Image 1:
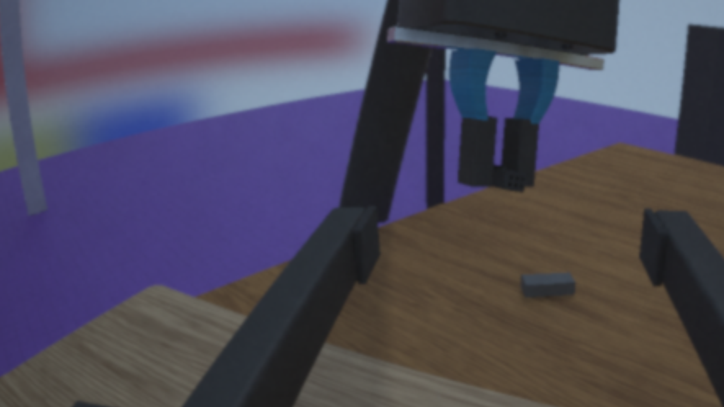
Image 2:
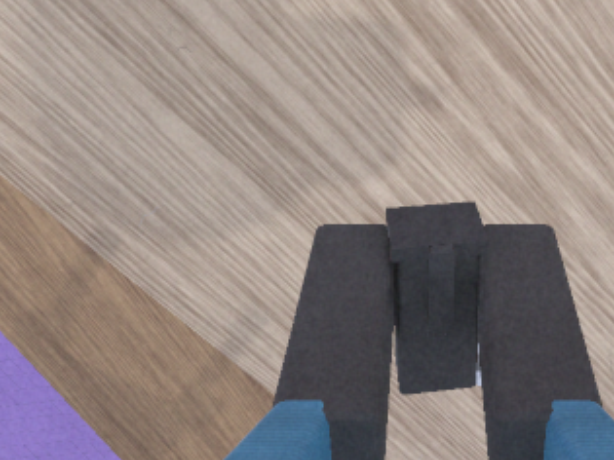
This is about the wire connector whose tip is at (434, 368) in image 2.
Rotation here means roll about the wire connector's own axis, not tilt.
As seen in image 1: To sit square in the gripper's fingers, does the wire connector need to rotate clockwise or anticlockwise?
Anticlockwise
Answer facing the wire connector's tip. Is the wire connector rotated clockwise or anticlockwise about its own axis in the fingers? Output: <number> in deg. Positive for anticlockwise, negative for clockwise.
-7.8
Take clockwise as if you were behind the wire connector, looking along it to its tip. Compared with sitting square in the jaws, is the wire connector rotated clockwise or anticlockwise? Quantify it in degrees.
Anticlockwise, 7.8 degrees
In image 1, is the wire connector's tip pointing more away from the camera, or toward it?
Toward
